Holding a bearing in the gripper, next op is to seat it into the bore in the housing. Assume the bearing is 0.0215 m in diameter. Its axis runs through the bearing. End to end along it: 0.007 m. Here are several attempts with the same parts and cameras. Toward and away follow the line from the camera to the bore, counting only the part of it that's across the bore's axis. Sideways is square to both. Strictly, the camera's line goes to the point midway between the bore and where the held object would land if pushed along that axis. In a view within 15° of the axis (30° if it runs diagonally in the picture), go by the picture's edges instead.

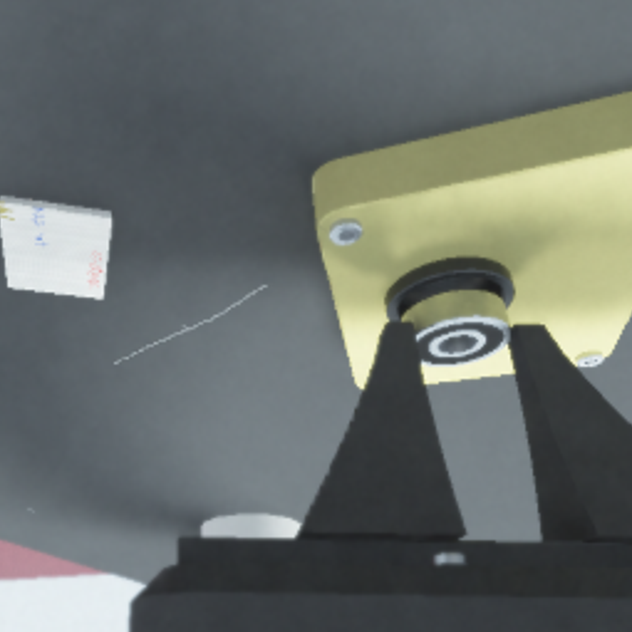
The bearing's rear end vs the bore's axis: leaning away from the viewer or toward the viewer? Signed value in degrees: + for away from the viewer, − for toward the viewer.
0.0
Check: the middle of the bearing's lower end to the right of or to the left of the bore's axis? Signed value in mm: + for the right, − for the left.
0

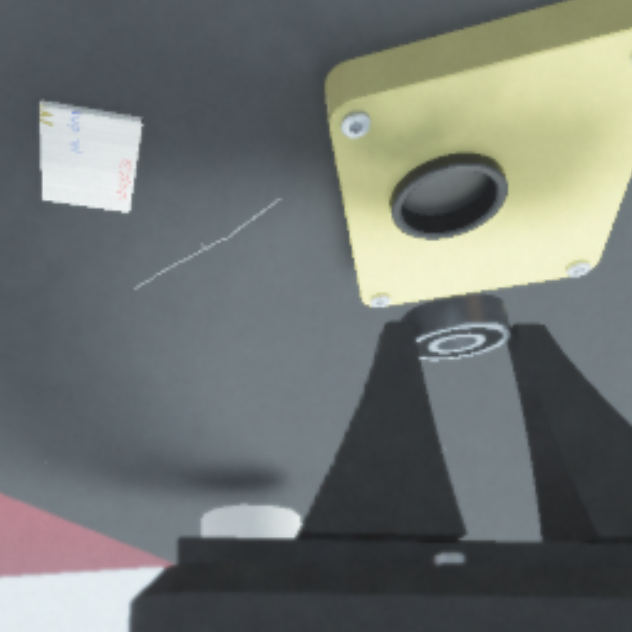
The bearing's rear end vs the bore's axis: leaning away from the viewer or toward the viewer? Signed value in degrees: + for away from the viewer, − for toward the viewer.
9.3
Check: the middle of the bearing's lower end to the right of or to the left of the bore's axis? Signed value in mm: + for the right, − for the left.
-5

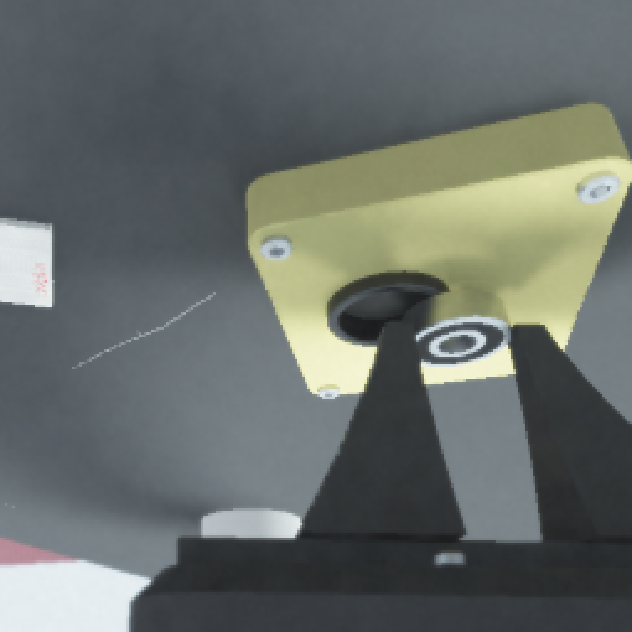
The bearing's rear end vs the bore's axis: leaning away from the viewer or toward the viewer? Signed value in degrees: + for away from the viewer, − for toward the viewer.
-1.2
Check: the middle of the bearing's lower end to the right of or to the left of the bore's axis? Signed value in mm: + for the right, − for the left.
13

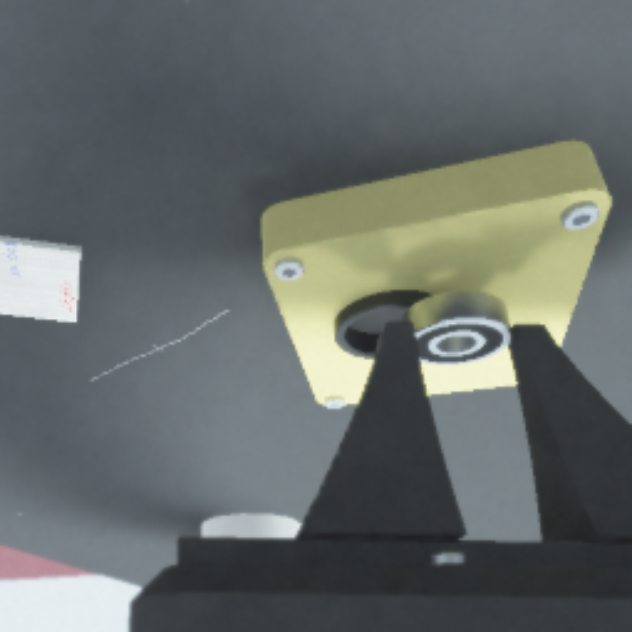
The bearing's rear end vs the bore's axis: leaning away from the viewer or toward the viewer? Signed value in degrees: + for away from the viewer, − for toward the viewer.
1.1
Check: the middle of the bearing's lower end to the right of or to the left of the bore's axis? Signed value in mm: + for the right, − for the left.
14

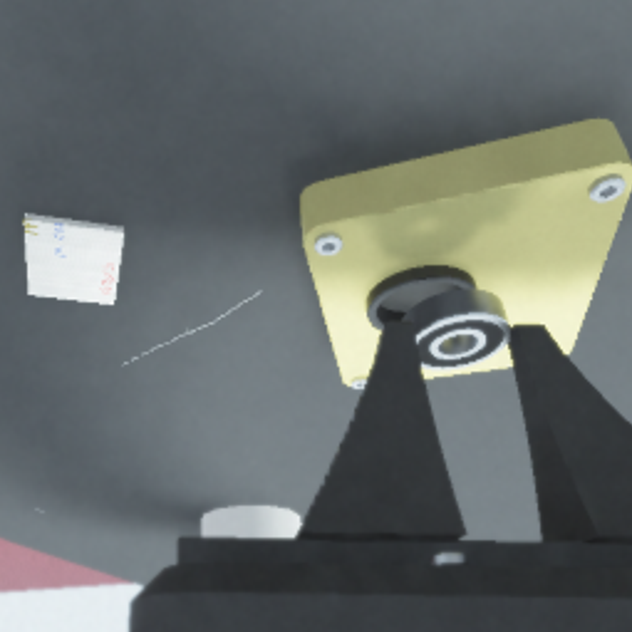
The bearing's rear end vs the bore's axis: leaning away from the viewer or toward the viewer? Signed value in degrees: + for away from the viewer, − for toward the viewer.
-2.4
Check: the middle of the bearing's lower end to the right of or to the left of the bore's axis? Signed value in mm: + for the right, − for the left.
6

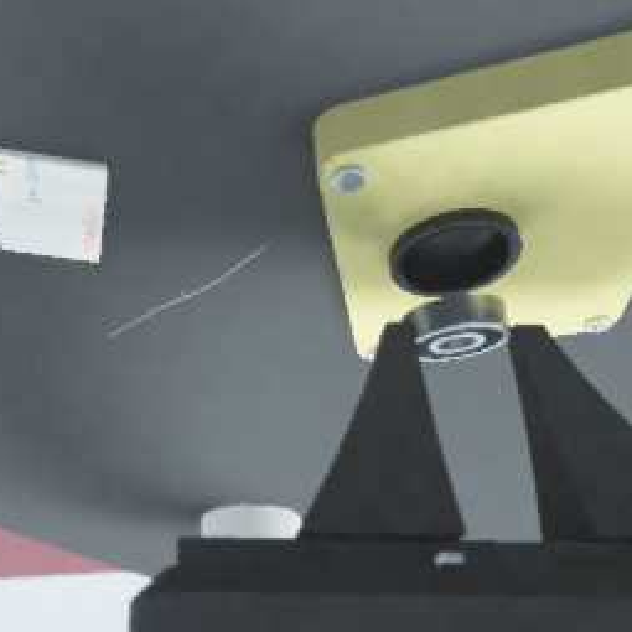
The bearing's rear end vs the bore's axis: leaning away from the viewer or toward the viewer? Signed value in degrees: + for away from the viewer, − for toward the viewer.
8.6
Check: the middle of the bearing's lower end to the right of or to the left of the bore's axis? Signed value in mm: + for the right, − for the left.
-3

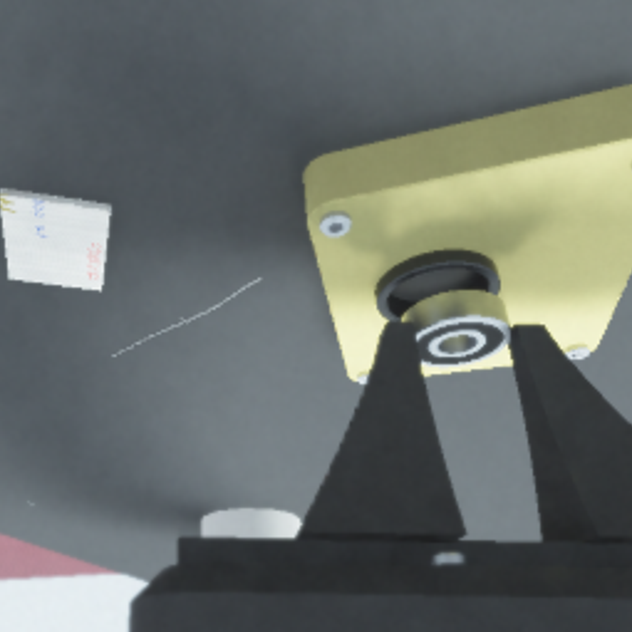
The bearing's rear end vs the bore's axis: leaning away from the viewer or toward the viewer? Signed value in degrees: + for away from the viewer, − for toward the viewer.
-0.3
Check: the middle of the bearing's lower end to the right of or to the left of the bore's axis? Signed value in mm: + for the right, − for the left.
2

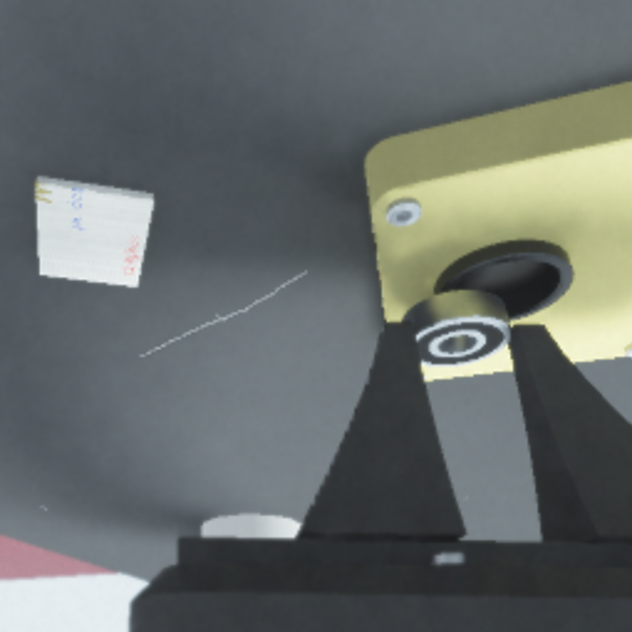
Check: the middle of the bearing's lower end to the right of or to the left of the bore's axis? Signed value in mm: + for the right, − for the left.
-11
